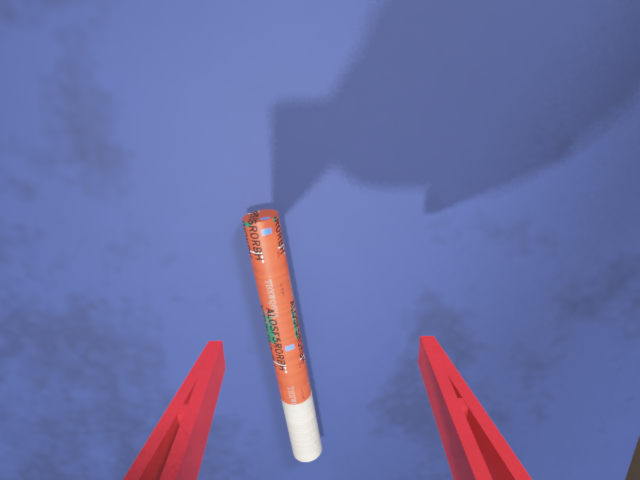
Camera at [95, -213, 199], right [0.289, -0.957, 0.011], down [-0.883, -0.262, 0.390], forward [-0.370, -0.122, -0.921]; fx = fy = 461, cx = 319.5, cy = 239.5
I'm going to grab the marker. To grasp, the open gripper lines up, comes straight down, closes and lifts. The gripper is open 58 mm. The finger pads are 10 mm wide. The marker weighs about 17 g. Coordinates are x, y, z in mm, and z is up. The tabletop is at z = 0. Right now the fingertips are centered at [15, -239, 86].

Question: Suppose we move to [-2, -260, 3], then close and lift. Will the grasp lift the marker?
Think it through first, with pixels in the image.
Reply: Open fingertips: [292, 285] and [412, 282]
Their height above the table: 3 mm
Way in: a finger hits the marker at [283, 307].
Answer: No

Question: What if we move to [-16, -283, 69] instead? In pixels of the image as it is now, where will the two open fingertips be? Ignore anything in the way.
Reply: [332, 420] and [489, 416]

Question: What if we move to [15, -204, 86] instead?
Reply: [105, 326] and [306, 321]

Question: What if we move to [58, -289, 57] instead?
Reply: [415, 232] and [588, 228]

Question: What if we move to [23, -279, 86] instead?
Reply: [361, 365] and [553, 360]

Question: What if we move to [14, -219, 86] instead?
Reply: [157, 342] and [354, 337]
